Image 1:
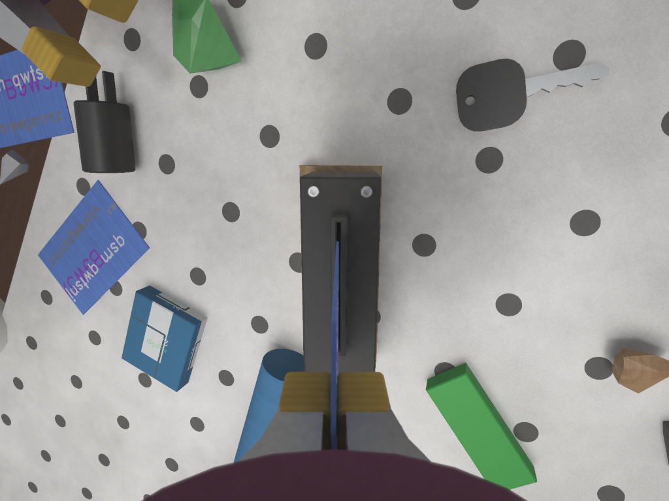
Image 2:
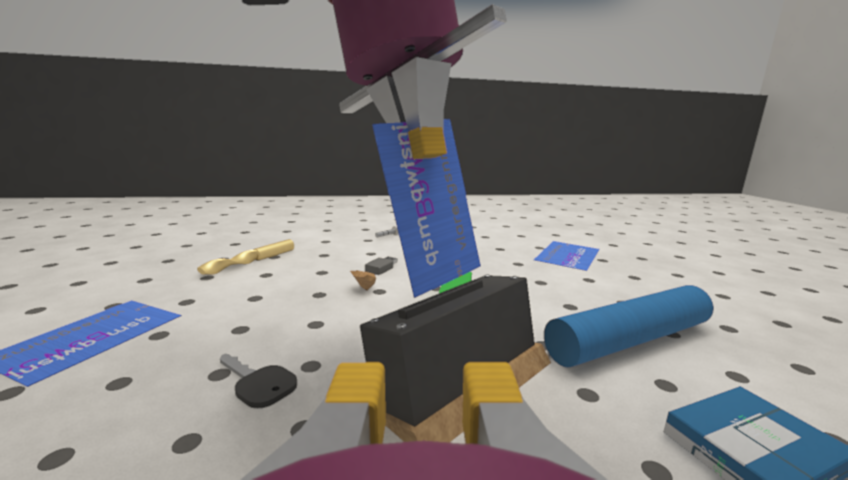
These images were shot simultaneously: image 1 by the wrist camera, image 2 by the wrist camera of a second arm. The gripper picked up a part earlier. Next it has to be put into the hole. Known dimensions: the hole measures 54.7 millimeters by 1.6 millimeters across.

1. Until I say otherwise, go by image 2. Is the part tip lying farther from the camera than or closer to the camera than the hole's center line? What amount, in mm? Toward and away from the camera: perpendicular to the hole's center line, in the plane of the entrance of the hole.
farther, 4.3 mm
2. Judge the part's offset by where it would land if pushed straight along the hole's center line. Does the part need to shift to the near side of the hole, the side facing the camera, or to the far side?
near
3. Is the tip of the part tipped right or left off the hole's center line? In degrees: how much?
right, 4 degrees
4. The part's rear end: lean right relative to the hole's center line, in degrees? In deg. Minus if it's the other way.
-4
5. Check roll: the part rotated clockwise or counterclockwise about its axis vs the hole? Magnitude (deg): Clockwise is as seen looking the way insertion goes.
0 degrees
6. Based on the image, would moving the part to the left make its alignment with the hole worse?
No
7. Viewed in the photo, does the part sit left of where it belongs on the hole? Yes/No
No
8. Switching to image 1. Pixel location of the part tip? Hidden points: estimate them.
(337, 308)
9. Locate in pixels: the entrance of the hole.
(338, 289)
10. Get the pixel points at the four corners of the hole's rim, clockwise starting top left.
(336, 224), (340, 224), (340, 349), (336, 349)
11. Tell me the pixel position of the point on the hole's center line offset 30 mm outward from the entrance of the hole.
(334, 320)
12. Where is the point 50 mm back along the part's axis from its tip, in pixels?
(335, 369)
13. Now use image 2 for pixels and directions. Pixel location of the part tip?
(450, 281)
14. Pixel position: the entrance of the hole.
(443, 293)
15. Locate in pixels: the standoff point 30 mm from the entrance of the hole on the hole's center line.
(435, 237)
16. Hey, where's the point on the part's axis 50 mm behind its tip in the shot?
(429, 190)
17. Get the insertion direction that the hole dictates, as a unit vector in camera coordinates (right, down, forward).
[0.15, 0.98, 0.11]
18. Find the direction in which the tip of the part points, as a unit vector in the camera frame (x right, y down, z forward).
[0.22, 0.97, 0.12]
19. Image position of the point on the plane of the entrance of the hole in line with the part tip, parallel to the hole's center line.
(451, 290)
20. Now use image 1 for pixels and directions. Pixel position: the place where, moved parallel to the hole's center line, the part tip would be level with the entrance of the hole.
(337, 304)
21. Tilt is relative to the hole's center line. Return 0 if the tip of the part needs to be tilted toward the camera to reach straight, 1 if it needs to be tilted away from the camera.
0
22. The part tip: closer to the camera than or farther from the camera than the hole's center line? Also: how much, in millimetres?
farther, 6.2 mm
